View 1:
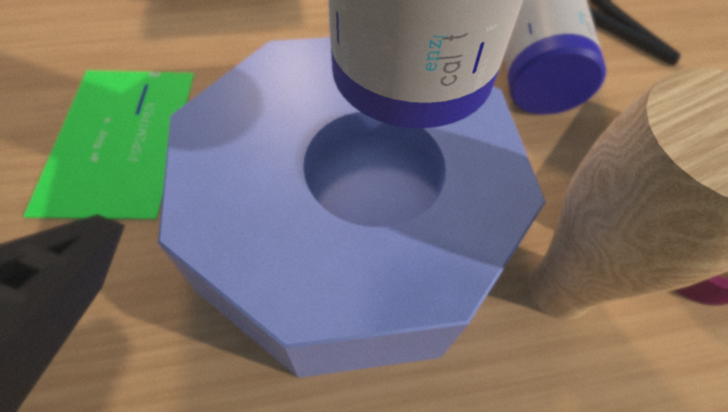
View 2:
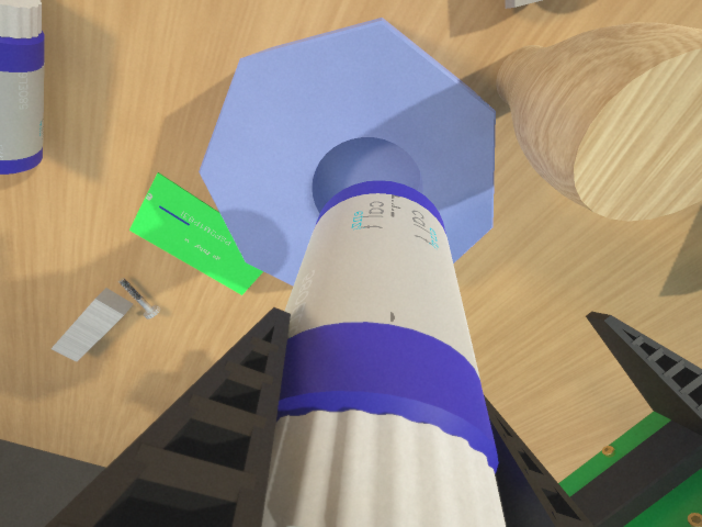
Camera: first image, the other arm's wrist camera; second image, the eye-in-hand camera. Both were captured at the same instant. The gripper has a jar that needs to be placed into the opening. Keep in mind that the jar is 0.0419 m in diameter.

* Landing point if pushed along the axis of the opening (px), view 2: (379,183)
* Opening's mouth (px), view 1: (375,164)
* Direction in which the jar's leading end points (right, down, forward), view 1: [-0.02, 0.53, 0.85]
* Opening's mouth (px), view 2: (366,193)
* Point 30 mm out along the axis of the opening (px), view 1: (381,102)
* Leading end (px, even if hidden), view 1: (412,73)
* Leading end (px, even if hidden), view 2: (379,237)

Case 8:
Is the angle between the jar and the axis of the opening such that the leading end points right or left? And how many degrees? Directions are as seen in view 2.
Right, 2°

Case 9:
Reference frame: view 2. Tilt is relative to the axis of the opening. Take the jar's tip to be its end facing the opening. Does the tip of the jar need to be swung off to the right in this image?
No.

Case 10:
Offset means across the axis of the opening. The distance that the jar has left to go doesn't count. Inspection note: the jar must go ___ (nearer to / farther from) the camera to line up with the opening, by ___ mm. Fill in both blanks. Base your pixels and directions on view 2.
Farther from, 5 mm

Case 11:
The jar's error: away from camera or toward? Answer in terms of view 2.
Toward the camera.
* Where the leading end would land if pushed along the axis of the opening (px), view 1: (396,166)
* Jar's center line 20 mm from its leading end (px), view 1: (421,4)
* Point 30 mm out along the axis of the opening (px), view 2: (364,229)
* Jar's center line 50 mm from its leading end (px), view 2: (370,370)

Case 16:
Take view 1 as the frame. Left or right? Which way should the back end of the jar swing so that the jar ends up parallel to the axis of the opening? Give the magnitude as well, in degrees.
Right, 1°

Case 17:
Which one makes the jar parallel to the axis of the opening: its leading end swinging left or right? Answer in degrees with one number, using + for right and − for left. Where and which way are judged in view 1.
-1
